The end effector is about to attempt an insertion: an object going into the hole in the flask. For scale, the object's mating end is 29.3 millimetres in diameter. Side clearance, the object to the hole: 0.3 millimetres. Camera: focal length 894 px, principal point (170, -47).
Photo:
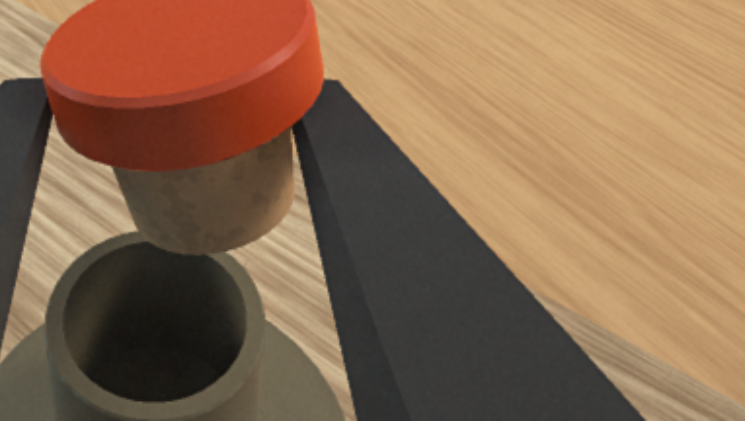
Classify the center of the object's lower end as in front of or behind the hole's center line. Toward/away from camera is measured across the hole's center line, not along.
Behind

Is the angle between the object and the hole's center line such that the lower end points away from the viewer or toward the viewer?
Toward

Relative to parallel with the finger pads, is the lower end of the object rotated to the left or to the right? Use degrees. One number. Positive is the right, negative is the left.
11

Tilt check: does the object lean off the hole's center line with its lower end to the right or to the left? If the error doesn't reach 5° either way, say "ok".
Right

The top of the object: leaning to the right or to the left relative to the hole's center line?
Left
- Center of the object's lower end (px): (212, 197)
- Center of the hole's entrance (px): (155, 314)
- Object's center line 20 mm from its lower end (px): (189, 90)
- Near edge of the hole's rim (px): (150, 402)
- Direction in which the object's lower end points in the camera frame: [0.20, 0.91, 0.36]
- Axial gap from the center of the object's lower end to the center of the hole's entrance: 18.0 mm
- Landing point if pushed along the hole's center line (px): (209, 271)
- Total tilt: 16°
